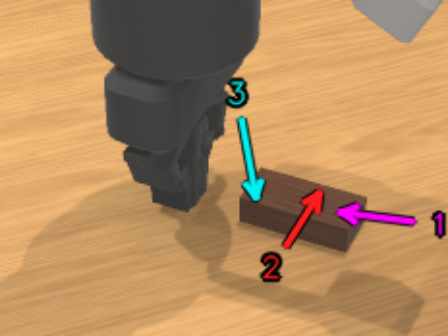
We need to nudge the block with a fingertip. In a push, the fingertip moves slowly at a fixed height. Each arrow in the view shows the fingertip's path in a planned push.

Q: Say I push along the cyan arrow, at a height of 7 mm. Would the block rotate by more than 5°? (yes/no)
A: yes
